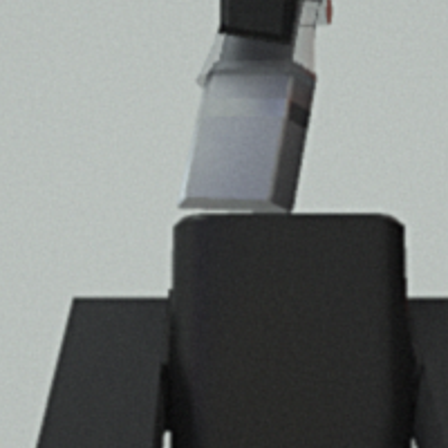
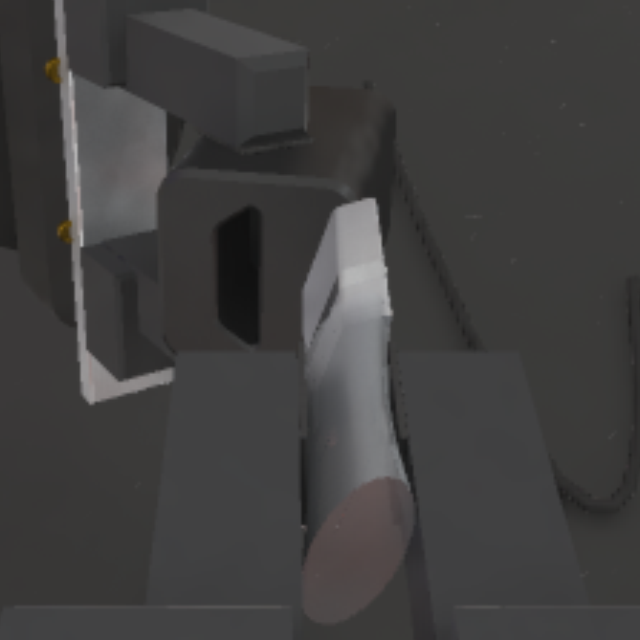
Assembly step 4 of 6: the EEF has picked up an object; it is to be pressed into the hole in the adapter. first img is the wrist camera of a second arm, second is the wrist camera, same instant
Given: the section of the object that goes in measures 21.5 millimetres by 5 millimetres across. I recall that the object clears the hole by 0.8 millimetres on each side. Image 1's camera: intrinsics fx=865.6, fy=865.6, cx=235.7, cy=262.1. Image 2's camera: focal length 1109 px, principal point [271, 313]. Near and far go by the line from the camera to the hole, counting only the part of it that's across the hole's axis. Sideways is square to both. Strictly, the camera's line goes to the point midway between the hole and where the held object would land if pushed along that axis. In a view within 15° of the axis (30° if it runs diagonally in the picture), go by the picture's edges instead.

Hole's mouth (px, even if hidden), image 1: [288, 231]
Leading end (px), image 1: [229, 204]
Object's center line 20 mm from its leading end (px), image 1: [250, 105]
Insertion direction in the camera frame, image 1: [0.00, 0.98, -0.19]
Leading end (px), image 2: [334, 254]
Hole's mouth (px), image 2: [237, 279]
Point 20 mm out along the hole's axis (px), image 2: [205, 336]
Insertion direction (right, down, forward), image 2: [0.19, -0.42, 0.89]
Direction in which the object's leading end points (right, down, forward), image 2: [0.01, -0.59, 0.81]
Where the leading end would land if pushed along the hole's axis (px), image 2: [342, 233]
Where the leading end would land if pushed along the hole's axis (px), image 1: [229, 253]
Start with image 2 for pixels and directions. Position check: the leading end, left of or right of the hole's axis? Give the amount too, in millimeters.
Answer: 11 mm right
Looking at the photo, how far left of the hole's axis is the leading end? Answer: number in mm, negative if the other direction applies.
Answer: -11
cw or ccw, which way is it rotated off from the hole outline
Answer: cw
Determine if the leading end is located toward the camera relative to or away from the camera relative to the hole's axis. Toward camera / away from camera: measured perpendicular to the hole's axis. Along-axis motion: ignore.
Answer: Toward
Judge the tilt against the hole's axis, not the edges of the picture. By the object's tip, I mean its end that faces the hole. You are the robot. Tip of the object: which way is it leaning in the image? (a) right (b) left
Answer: b
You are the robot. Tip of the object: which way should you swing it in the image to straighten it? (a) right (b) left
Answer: a
